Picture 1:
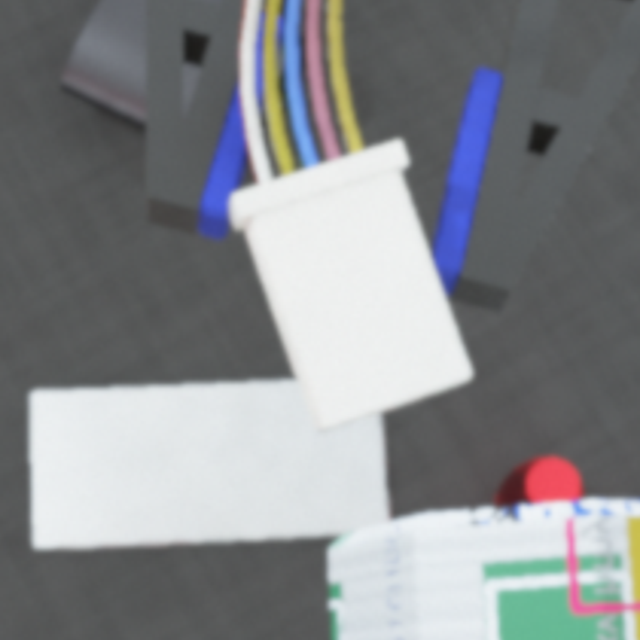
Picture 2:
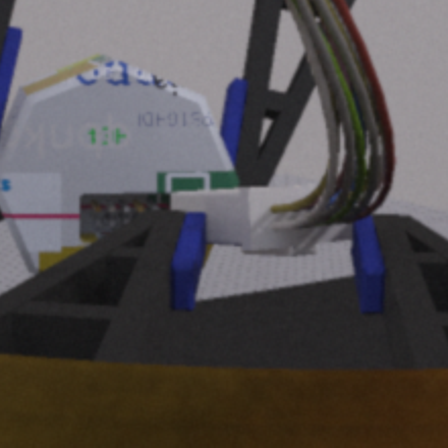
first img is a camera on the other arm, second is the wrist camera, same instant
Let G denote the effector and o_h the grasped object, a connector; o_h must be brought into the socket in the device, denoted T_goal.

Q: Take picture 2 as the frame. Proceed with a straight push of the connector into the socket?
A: No. Tilt the connector's rear end 18 degrees left and 8 degrees down in the image, pivoting on its leading end. Move the connector 9.9 mm left and 2.1 mm down in the image. Then slide it straight in.
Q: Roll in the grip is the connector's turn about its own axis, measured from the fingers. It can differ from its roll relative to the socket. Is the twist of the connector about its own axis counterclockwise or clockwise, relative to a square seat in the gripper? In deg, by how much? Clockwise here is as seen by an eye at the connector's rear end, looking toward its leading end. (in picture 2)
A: counterclockwise, 5 degrees
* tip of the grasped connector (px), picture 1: [394, 406]
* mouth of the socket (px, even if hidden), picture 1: [515, 533]
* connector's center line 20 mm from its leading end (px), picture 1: [313, 178]
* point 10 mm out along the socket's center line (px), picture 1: [507, 416]
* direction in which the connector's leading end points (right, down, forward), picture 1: [0.34, 0.94, -0.08]
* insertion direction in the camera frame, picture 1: [0.07, 0.95, -0.29]
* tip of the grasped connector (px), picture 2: [214, 214]
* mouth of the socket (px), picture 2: [128, 218]
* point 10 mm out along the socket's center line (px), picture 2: [138, 231]
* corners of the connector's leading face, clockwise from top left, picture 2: [169, 192], [255, 187], [257, 235], [171, 242]
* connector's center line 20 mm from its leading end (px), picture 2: [301, 215]
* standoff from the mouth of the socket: 10.7 mm
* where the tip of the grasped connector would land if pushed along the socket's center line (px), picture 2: [198, 201]
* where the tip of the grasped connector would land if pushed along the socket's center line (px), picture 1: [400, 535]
